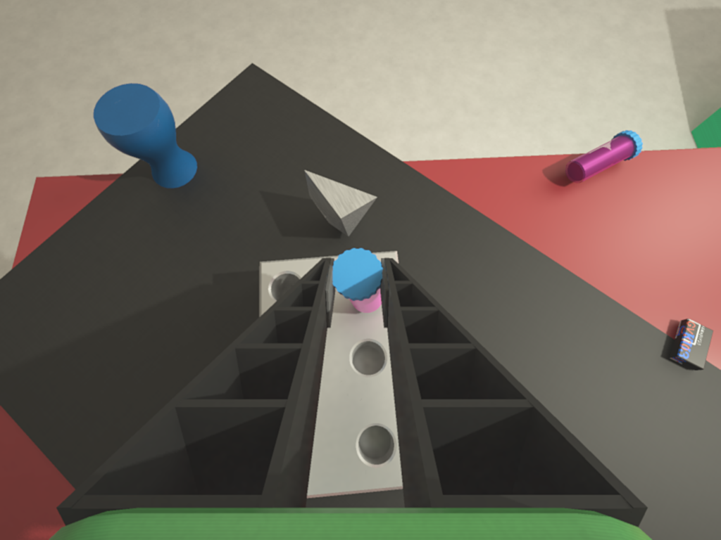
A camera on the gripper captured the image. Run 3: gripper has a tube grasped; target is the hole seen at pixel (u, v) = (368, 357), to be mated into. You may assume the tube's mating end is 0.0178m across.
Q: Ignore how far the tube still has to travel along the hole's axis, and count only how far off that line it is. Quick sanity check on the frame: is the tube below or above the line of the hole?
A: Above

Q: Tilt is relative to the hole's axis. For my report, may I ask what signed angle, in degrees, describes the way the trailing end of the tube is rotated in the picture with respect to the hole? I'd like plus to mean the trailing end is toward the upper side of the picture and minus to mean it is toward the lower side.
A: -4°

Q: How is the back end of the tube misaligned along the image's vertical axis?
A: Tilted down

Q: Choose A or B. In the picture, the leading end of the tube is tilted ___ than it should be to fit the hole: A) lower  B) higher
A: B

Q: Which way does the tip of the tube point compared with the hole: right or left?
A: Right

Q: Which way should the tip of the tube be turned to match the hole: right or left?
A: Left
